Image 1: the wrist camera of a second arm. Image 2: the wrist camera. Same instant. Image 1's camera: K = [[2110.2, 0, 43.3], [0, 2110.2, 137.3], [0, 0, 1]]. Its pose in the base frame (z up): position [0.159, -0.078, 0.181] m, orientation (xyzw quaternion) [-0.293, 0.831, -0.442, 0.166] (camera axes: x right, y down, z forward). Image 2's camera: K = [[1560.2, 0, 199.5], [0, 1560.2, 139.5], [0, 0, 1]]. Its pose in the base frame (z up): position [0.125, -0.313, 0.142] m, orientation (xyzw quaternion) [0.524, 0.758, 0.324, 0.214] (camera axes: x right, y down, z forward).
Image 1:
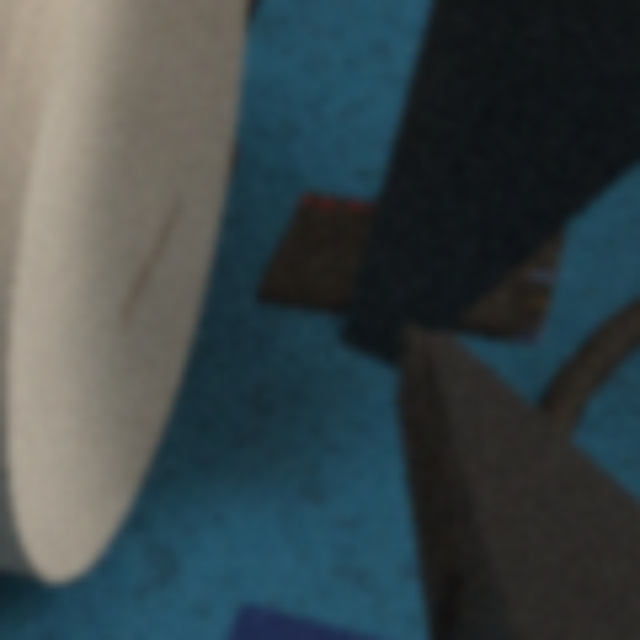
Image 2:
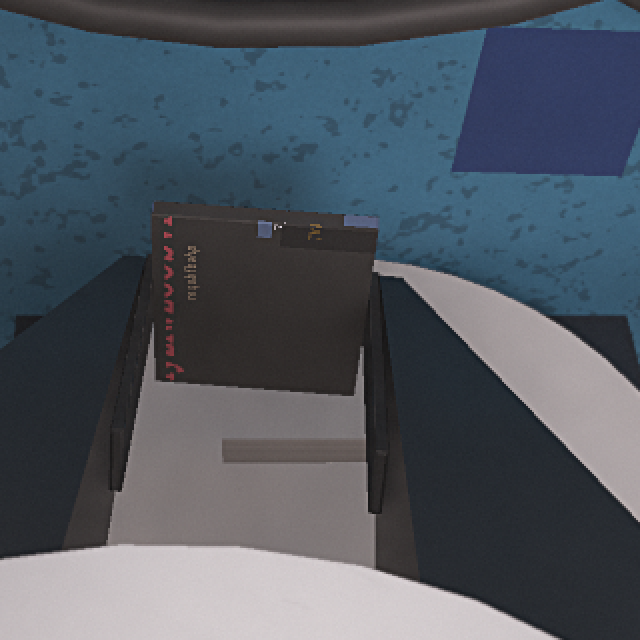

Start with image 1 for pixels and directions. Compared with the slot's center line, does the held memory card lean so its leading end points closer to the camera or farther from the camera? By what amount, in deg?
1° farther
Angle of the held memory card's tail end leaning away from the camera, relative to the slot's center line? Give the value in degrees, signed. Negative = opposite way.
-1
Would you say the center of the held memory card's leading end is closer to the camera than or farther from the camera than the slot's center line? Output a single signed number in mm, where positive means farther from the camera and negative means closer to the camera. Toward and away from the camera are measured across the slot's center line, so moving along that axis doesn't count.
8
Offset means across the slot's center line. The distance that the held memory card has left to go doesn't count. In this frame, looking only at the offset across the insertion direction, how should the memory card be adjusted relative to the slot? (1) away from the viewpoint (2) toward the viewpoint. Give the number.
2
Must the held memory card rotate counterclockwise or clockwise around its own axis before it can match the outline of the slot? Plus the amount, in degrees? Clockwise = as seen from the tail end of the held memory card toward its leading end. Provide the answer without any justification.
6° counterclockwise
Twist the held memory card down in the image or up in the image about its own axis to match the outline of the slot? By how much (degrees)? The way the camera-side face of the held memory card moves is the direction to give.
6° down
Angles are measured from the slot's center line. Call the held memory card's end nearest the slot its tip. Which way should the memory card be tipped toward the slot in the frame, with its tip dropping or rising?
rising
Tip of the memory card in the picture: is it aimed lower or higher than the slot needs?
lower
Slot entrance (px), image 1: (152, 260)
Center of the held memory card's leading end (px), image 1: (280, 245)
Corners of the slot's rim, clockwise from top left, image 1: (183, 188), (182, 211), (119, 336), (119, 312)
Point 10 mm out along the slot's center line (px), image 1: (235, 276)
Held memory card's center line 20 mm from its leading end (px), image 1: (449, 269)
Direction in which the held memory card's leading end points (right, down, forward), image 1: [-0.95, -0.13, 0.30]
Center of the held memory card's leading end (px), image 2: (254, 382)
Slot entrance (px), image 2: (322, 450)
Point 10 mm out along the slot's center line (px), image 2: (328, 405)
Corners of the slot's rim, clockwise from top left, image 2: (221, 439), (420, 439), (423, 462), (222, 462)
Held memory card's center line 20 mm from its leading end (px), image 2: (260, 283)
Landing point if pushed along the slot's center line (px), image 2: (250, 442)
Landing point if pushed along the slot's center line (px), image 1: (174, 224)
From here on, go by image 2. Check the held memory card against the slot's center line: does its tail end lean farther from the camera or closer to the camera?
Closer
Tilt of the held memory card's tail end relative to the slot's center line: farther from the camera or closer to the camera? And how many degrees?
3° closer
